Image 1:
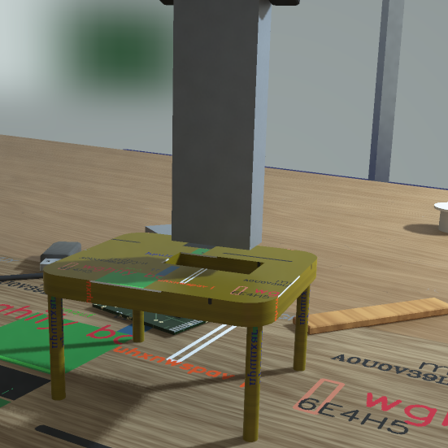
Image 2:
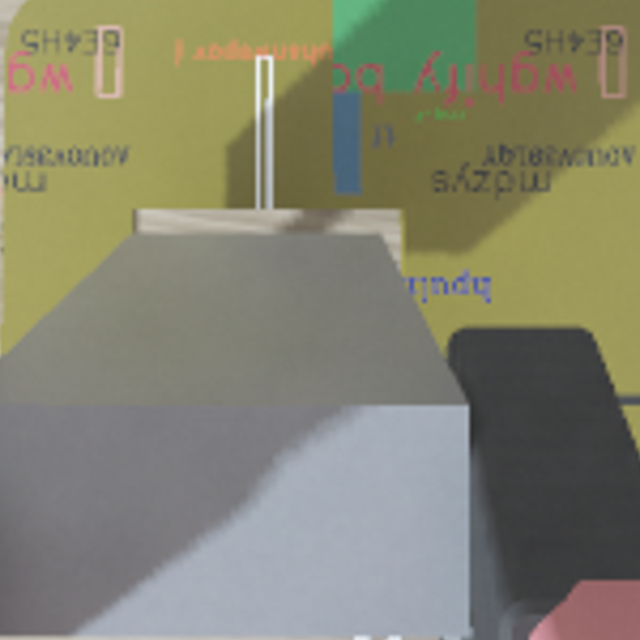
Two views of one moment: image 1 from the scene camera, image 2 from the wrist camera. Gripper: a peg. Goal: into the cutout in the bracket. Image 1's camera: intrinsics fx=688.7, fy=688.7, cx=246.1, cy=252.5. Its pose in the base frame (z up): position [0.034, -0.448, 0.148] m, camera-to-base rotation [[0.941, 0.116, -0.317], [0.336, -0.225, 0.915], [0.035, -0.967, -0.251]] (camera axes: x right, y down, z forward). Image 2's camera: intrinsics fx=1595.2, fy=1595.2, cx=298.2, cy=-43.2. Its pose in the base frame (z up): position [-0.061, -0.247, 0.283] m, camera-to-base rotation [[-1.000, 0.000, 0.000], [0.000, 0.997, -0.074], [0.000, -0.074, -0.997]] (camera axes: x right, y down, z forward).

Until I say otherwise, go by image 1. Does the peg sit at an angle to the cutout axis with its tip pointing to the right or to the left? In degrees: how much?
0°
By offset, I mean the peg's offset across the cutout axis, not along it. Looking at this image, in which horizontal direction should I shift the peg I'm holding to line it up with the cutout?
To the left.
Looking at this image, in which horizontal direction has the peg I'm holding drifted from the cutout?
To the right.
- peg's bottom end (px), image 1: [216, 241]
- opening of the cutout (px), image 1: [213, 262]
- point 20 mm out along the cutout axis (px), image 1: [214, 209]
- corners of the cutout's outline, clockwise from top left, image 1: [160, 262], [180, 251], [264, 262], [249, 274]
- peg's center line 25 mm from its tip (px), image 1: [218, 173]
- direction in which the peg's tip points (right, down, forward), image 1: [-0.04, 0.97, 0.25]
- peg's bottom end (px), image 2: [256, 287]
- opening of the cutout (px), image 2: [267, 279]
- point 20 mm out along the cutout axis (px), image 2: [264, 302]
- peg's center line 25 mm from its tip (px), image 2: [249, 319]
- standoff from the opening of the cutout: 8 mm
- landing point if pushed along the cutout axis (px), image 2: [258, 279]
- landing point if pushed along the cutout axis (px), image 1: [216, 263]
